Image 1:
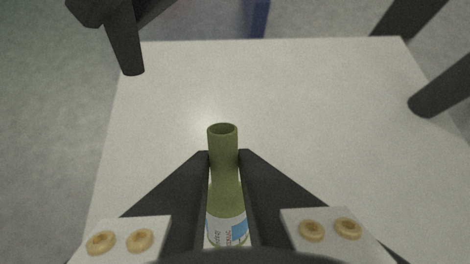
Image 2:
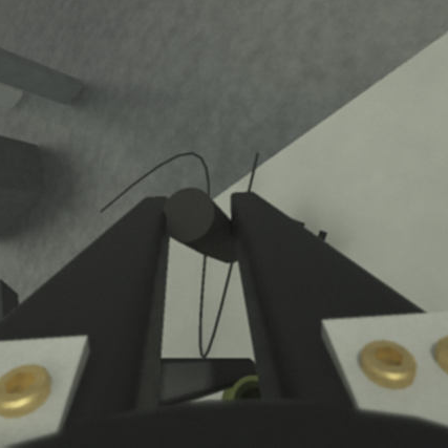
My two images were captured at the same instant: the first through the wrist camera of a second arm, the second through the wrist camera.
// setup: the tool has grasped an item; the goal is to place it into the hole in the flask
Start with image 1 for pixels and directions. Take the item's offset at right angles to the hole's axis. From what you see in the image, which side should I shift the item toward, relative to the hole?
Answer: The right

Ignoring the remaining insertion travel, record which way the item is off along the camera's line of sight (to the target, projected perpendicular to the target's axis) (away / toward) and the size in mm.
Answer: Away, 15.0 mm

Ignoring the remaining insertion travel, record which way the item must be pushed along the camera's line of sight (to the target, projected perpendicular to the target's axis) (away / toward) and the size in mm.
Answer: Toward, 15.0 mm

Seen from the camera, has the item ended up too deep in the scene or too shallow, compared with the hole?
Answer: Too deep

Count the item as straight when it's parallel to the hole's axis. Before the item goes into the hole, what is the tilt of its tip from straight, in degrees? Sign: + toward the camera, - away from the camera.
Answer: -14°

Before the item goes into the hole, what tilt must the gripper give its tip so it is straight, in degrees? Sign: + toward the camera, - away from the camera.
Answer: +14°

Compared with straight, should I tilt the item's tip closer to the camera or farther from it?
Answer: Closer to the camera.
